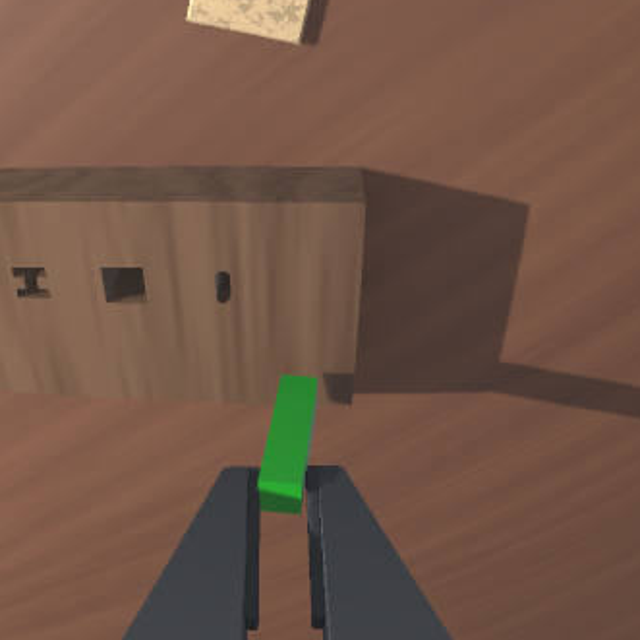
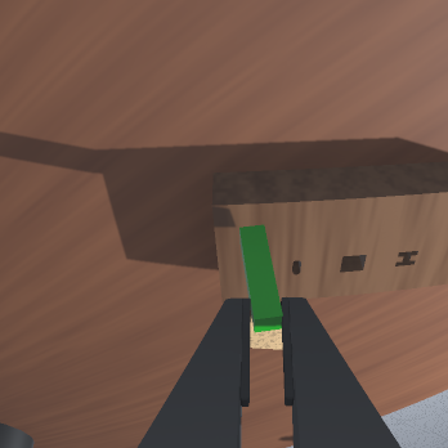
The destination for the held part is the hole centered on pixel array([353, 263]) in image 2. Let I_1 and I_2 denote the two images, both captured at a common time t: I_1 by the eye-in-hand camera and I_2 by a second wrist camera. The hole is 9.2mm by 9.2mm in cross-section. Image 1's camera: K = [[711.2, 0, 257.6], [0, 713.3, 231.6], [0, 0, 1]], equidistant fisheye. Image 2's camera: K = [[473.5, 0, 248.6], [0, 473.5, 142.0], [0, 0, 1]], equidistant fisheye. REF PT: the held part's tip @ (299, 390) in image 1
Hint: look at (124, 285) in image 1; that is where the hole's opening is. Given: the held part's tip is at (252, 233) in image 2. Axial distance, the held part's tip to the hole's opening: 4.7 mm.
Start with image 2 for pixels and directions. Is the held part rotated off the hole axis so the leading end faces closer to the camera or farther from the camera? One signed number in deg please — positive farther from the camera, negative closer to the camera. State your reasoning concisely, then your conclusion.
Leading end at (252, 233)
30 mm back along its center line: (266, 313)
If it were straight, that would be at (256, 309)
The difference has a component of 6.5 px farther from the camera
At about 2.01 px/mm, that's 6.5 / 2.01 = 3.2 mm
Its rear end leans asin(3.2 / 30) = 6° that way, so its leading end points closer to the camera
So: -6
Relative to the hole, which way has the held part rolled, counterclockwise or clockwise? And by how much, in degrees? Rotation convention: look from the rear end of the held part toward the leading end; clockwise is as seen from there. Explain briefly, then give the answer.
Across its leading end, its midline runs from (239, 235) to (264, 232)
Matched to the hole, that would run from (239, 235) to (264, 232)
So it's rolled about 0°
So: 0 deg
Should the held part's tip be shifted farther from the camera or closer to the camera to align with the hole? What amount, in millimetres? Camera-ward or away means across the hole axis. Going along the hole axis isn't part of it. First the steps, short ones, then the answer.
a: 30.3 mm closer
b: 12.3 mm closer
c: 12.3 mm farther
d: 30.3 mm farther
Image 2: leading end at (252, 233), hole at (353, 263)
Image 1: leading end at (299, 390), hole at (124, 285)
Let g be the gap along the axis, d the offset away from image 2's camera, and s the offset to the right in image 2
s ≈ -32.9 mm
In image 2 it looks -17.4 mm out along the axis: 0.78 g + 0.62 d + 0.07 s = -17.4
In image 1 it looks 8.0 mm out along the axis: 0.6 g - 0.66 d + 0.45 s = 8.0
Solving: g = 4.7 mm, d = -30.3 mm
So: d
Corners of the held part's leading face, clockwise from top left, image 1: (281, 374), (317, 377), (316, 406), (281, 403)
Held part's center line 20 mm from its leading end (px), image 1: (288, 449)
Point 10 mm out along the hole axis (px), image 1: (113, 313)
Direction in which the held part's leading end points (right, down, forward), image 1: [0.15, -0.41, 0.90]
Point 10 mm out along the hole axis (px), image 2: (358, 284)
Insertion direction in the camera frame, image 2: [-0.04, -0.57, 0.82]
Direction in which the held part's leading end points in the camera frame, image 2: [-0.13, -0.64, 0.76]
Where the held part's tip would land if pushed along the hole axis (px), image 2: (251, 223)
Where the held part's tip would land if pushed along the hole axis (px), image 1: (299, 376)
